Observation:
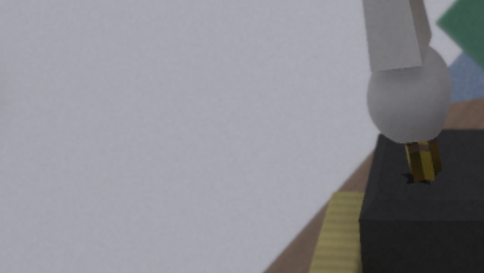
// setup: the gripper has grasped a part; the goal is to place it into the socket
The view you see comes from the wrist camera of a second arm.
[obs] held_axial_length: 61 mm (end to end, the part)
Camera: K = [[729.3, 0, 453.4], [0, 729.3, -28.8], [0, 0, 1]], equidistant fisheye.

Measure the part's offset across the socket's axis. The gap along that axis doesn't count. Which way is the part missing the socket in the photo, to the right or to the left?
It's missing it to the right.

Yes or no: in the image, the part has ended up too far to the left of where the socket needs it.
No

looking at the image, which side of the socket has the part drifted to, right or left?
right

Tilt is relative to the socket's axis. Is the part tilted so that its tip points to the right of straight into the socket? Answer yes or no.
yes

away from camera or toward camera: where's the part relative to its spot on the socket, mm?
toward camera, 8.5 mm

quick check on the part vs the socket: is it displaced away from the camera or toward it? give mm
toward the camera, 8.5 mm
